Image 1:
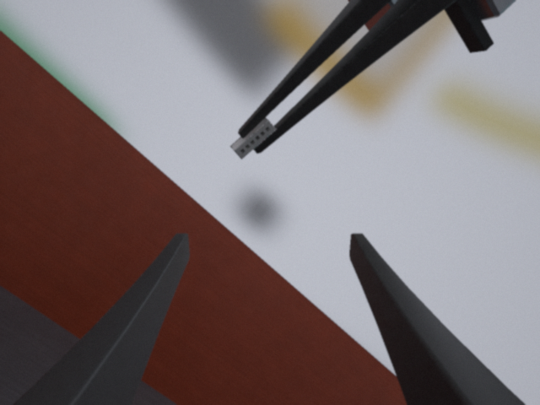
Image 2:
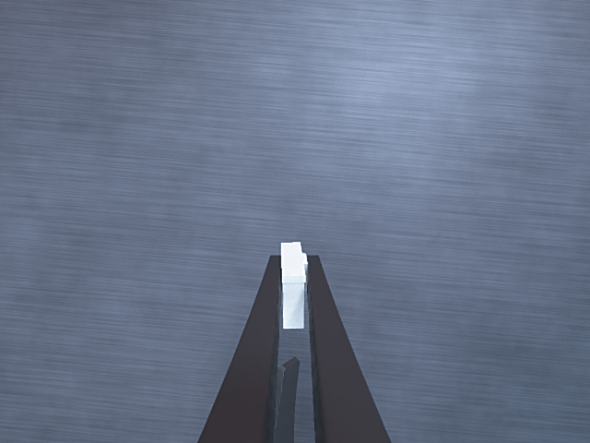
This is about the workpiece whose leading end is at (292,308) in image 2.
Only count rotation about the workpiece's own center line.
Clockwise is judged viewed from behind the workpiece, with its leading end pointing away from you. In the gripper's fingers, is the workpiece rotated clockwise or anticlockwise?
Anticlockwise

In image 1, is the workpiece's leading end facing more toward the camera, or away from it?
Toward
